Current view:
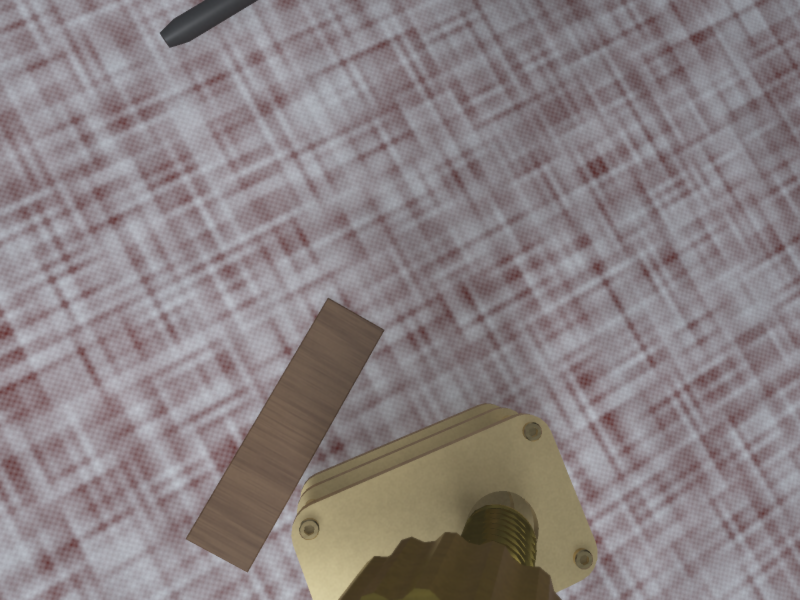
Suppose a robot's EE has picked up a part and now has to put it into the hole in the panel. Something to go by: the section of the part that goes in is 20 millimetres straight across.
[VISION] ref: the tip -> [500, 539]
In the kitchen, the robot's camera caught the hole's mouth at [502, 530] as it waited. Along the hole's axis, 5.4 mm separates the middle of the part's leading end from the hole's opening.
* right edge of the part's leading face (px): [534, 544]
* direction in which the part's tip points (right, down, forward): [0.30, 0.01, 0.95]
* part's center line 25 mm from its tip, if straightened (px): [534, 576]
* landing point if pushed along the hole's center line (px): [494, 533]
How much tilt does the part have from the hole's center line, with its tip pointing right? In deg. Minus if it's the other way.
24
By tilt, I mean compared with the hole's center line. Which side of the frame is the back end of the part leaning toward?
Left
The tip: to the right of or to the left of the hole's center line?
left
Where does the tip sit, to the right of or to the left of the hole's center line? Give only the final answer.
left
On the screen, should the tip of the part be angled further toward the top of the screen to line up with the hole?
No
